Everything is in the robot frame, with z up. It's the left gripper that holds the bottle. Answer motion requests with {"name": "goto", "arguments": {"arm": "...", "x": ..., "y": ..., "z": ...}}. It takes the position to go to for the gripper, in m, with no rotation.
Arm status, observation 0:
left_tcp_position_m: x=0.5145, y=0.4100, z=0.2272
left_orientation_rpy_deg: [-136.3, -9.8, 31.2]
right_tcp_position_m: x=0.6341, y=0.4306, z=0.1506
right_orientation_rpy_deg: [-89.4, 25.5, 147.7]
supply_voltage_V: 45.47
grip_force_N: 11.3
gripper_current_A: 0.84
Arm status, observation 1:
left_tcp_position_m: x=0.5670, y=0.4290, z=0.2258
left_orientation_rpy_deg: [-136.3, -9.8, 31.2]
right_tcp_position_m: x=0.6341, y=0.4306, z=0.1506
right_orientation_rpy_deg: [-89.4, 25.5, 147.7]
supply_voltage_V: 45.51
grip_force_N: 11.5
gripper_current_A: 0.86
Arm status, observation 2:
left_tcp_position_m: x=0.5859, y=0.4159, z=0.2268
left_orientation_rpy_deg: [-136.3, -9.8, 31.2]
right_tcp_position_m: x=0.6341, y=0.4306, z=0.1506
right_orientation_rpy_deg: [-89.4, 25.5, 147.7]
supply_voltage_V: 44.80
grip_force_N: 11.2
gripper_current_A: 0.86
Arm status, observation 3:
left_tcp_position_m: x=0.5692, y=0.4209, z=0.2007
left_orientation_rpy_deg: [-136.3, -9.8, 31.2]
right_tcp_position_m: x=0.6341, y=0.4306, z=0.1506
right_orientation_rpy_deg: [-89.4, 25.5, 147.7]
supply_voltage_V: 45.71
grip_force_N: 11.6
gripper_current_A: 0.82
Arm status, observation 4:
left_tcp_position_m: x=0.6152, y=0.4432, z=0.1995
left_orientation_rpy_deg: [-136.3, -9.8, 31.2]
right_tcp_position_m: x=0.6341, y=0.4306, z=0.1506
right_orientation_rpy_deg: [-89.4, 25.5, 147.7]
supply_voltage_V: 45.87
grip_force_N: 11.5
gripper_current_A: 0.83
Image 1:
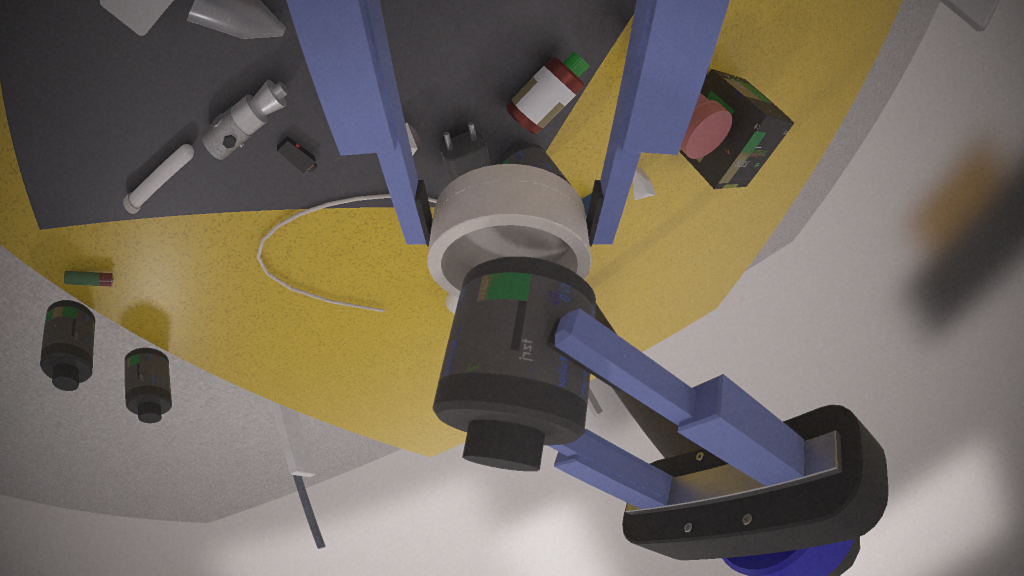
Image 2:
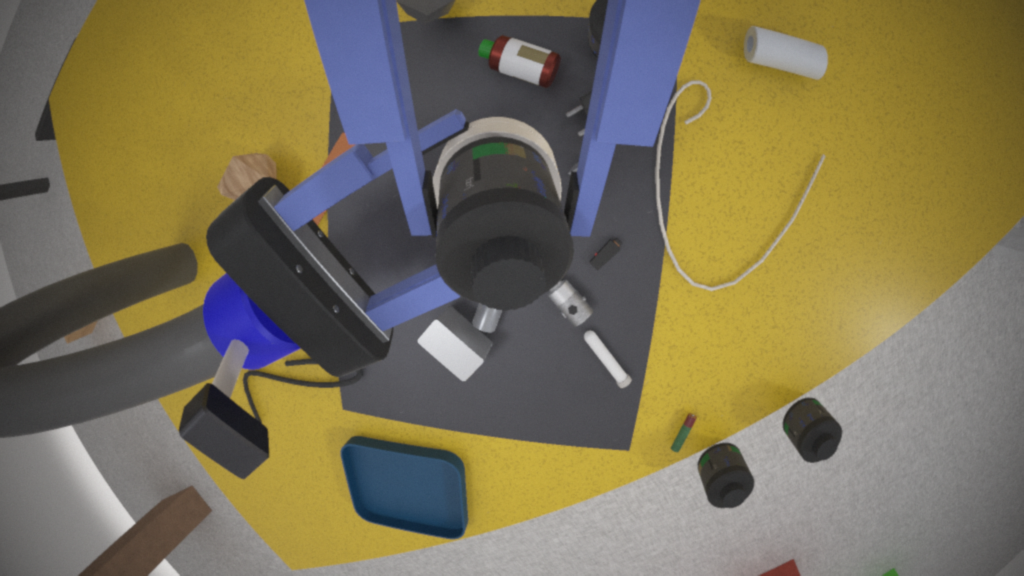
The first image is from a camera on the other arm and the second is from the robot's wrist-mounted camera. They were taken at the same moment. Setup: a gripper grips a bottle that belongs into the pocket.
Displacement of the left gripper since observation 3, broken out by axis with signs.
x=0.0460, y=0.0223, z=-0.0012
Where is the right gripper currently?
x=0.6341, y=0.4306, z=0.1506
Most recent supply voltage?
45.87 V
